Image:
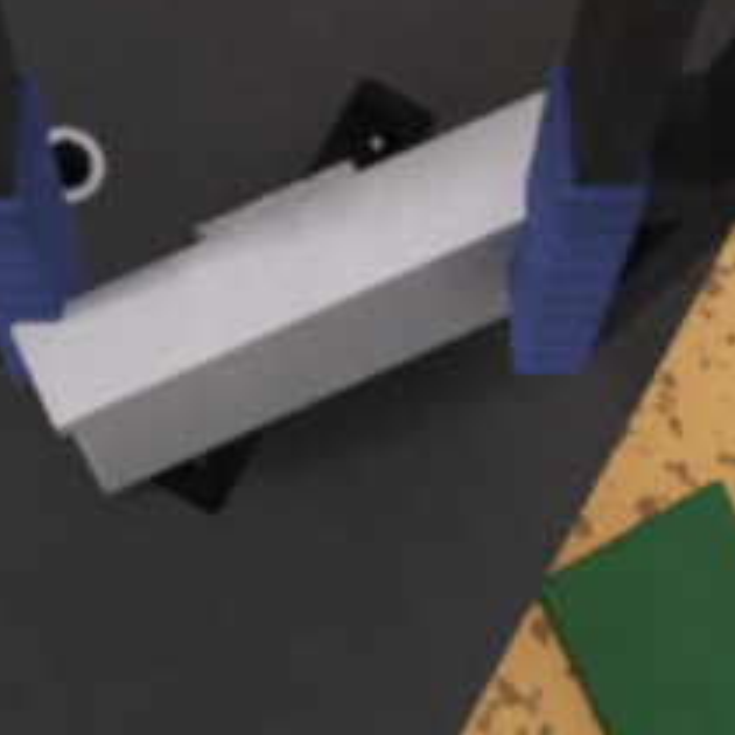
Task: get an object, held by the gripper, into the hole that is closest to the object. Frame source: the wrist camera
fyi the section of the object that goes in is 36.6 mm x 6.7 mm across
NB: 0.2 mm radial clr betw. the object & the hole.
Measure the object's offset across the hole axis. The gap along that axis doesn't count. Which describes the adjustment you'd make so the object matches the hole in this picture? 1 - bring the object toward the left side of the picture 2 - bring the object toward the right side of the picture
1
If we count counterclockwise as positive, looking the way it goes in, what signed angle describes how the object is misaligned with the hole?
-37°
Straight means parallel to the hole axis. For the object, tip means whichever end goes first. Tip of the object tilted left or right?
Right
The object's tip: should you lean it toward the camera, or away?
away
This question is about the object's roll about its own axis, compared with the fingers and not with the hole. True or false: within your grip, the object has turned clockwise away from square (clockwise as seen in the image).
False
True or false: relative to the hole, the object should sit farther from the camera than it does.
True
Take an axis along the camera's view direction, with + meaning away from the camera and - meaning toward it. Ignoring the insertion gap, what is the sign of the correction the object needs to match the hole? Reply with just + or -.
+
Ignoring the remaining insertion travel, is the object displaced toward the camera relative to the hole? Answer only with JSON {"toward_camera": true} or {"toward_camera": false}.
{"toward_camera": true}
